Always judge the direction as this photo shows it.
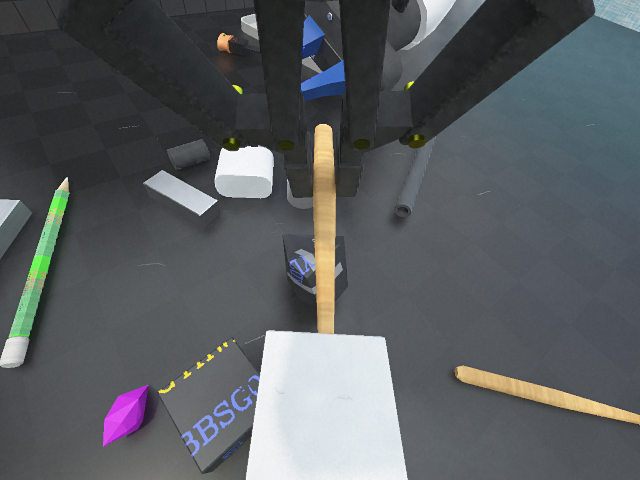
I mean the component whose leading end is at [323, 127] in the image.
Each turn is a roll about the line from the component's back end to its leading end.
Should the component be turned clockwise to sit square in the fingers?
No
